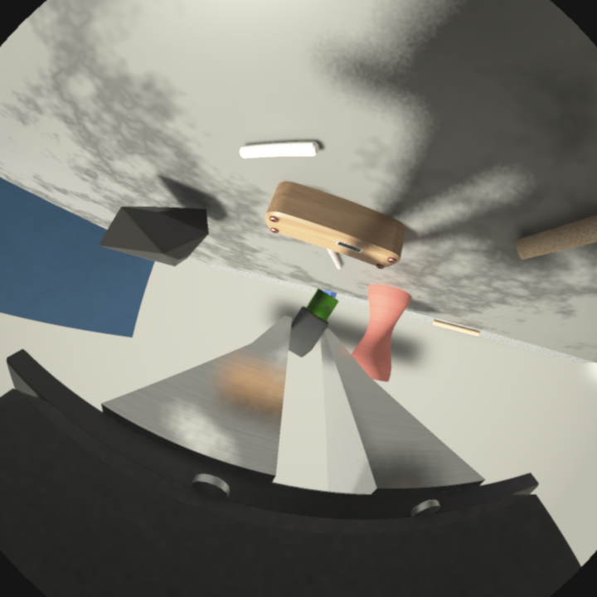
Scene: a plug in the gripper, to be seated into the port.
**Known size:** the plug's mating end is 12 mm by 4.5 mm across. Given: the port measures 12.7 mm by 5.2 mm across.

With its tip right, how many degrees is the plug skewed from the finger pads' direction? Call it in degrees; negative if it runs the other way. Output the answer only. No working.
14
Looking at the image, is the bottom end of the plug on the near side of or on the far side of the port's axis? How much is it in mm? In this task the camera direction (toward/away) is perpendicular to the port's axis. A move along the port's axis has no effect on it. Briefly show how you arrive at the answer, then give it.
Tip at (328, 294), port at (349, 246)
Gap along the axis ≈ 27.4 mm
Pushed straight in, it lands at (342, 244)
Its miss has a component of 0.6 px to the near side
Scale that way ≈ 0.69 px/mm
Offset = 0.6 / 0.69 = 0.9 mm
Final answer: 0.9 mm to the near side
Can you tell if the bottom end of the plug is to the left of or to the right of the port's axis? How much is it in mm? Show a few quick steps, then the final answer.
Tip at (328, 294), port at (349, 246)
Gap along the axis ≈ 27.4 mm
Pushed straight in, it lands at (342, 244)
Its miss has a component of 7.0 px left
Scale that way ≈ 1.91 px/mm
Offset = 7.0 / 1.91 = 3.7 mm
Final answer: 3.7 mm left
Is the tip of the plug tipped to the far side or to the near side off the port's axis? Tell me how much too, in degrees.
12° to the near side
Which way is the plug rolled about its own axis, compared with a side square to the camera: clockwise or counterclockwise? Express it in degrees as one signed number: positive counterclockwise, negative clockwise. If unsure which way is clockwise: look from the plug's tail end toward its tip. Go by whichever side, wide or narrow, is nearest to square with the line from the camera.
-9
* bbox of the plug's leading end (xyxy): [318, 287, 339, 301]
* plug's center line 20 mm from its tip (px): (307, 327)
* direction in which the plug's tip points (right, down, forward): [0.52, -0.84, -0.13]
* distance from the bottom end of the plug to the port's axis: 3.8 mm
